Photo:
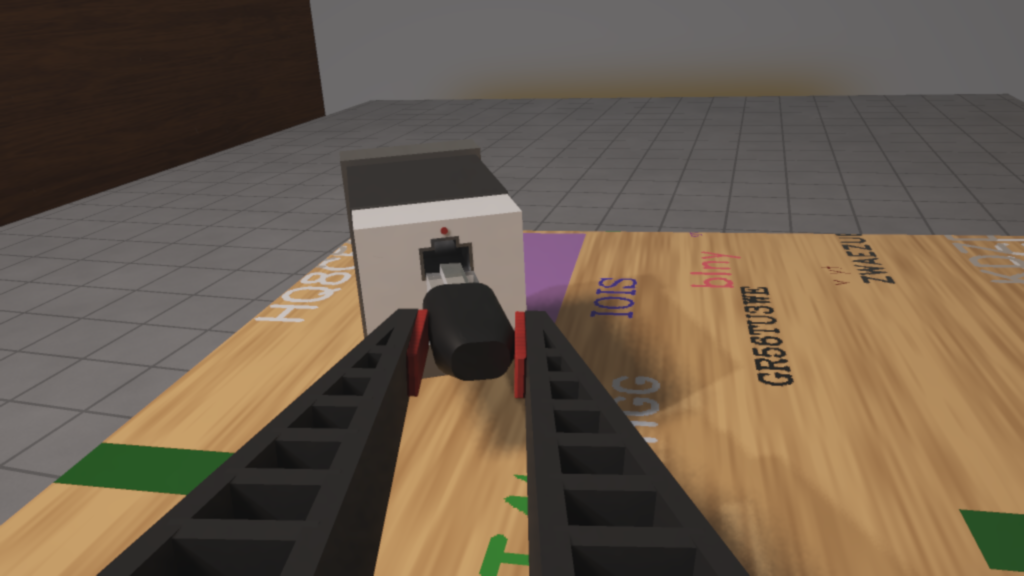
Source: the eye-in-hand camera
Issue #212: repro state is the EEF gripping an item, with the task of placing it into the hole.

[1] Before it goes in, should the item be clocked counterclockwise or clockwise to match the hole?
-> counterclockwise
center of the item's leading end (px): (450, 284)
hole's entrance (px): (446, 261)
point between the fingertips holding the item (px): (471, 329)
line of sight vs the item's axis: 22.0°
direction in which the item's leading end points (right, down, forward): [-0.20, -0.36, 0.91]
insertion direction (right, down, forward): [-0.20, -0.36, 0.91]
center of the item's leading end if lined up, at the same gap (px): (455, 283)
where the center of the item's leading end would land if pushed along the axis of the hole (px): (441, 262)
